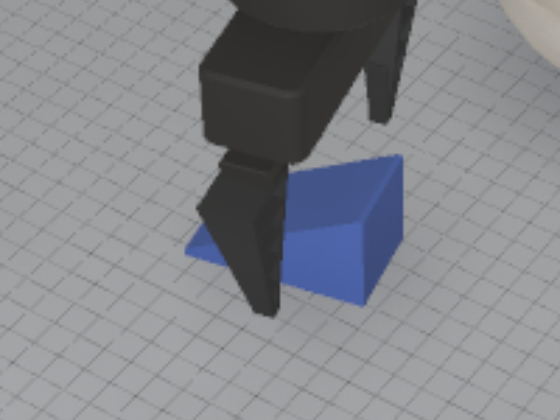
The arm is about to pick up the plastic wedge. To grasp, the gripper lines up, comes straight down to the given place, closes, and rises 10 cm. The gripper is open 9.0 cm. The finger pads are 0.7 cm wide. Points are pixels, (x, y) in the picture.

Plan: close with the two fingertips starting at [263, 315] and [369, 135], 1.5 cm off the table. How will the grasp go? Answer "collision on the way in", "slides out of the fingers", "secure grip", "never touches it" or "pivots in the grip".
secure grip
